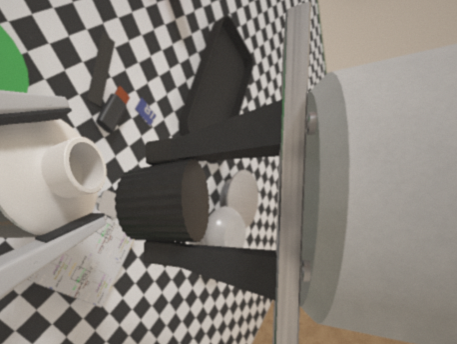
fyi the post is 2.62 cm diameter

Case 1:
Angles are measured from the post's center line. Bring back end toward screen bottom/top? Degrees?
Toward screen top, 2°

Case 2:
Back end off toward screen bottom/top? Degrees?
Toward screen bottom, 2°

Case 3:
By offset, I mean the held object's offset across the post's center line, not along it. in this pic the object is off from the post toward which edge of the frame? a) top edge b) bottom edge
b

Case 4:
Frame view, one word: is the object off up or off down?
down

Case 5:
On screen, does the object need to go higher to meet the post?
Yes

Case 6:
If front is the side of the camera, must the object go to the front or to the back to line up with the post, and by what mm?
To the front, 5.6 mm.

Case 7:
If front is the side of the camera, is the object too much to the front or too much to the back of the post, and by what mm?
Too much to the back, 5.6 mm.
